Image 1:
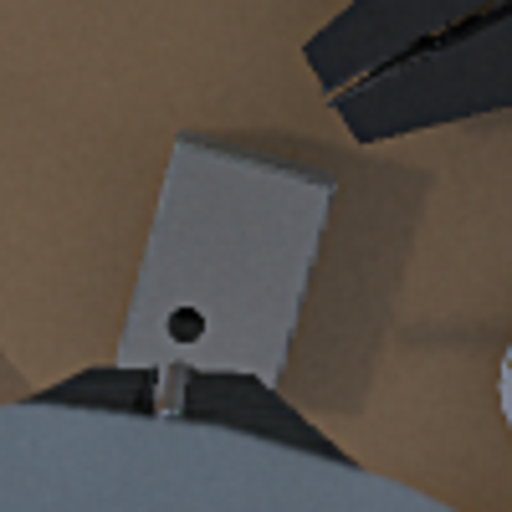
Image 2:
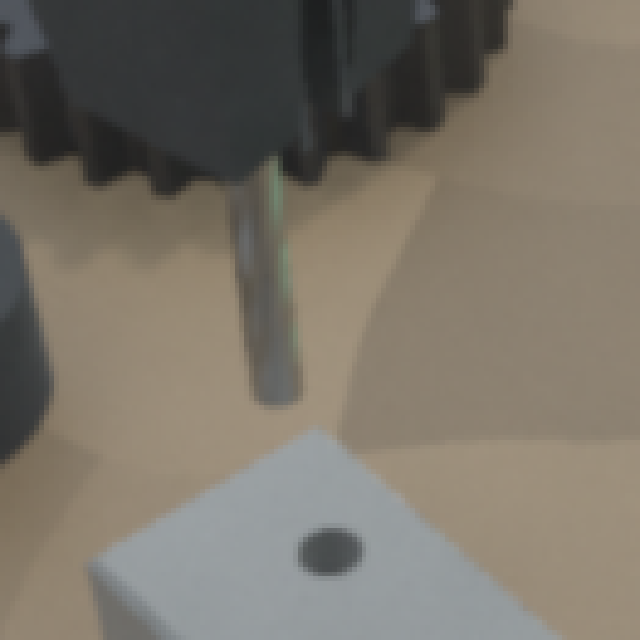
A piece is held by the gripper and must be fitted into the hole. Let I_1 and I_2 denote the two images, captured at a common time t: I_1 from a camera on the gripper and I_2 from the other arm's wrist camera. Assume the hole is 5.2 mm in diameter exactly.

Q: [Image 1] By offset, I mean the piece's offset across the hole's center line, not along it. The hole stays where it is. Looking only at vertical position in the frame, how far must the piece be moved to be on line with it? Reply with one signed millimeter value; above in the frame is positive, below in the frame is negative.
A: +3.2 mm
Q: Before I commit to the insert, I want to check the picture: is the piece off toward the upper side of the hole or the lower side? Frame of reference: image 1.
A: It's off toward the lower side in the picture.
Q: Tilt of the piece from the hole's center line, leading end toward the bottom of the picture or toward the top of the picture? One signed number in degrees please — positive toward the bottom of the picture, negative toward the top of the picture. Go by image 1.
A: 1
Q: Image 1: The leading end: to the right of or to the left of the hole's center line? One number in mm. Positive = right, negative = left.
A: -0.3
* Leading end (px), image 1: x=180, y=375
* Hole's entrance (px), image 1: x=186, y=325
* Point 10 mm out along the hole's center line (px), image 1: x=183, y=341
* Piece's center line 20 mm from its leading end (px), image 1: x=173, y=414
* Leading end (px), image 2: x=278, y=394
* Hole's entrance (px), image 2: x=330, y=551
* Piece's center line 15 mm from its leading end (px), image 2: x=258, y=239
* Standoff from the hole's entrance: 15.0 mm
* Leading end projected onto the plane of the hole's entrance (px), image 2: x=299, y=533
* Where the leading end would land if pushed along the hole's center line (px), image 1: x=183, y=348
